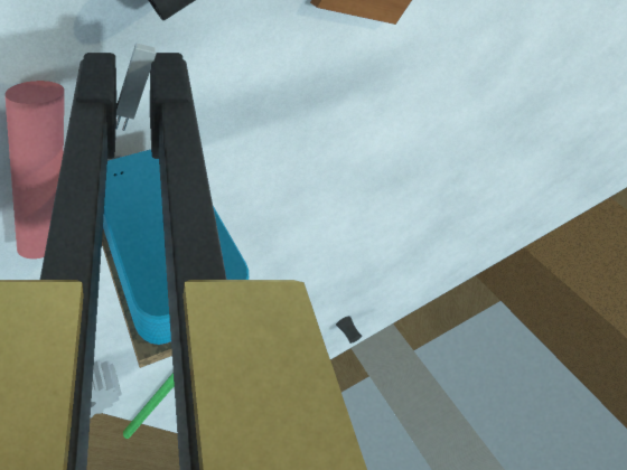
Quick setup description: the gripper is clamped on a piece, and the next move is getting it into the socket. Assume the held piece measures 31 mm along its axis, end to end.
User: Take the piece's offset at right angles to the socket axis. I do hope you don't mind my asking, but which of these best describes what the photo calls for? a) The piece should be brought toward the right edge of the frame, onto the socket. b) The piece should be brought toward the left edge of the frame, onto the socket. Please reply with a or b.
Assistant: b
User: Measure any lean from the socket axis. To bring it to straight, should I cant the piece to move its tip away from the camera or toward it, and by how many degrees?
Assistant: Tip away from the camera, 5°
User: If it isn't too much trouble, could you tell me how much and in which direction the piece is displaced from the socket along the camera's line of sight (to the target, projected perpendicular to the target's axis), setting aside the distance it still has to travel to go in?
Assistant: 7.8 mm toward the camera
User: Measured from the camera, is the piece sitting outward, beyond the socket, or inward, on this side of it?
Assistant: Inward
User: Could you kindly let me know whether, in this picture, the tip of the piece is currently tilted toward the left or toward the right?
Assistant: The tip is tilted toward the left.
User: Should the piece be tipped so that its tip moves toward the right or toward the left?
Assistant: Its tip should move toward the right.
